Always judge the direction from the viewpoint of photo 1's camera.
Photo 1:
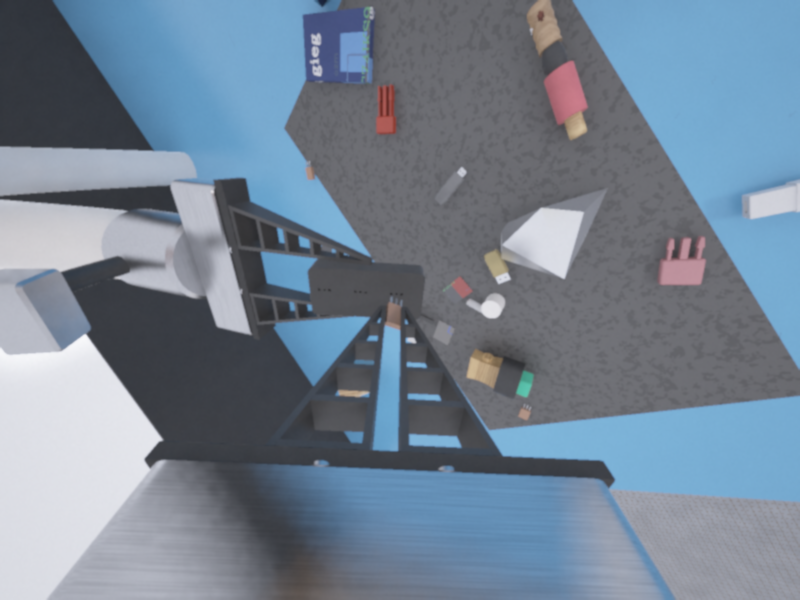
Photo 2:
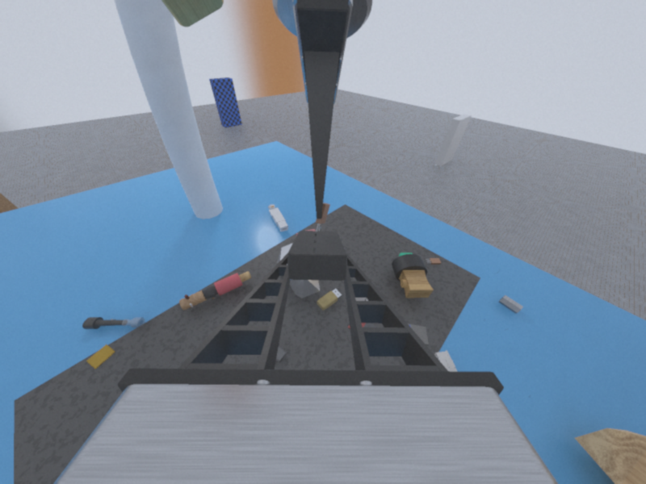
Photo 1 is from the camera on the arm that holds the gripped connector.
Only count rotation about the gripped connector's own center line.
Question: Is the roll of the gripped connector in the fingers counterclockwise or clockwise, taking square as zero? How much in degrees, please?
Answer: clockwise, 21°
